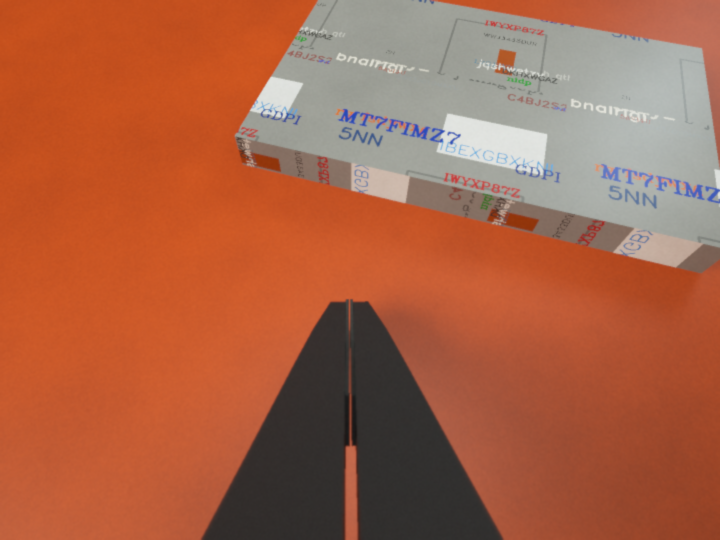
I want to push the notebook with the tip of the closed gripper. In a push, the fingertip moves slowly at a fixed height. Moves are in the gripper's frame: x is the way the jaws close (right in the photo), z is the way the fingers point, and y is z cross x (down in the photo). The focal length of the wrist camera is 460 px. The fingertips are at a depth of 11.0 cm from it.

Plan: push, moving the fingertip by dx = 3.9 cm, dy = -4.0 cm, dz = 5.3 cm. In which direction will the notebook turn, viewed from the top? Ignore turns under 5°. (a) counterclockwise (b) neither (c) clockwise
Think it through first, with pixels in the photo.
The push goes from [349, 319] to [472, 125].
In the photo, it goes mostly up.
The center of mass is at [483, 103].
The push's line passes through the center of mass.
Pushing up, through the center of mass, slides it with almost no turn.
Answer: b
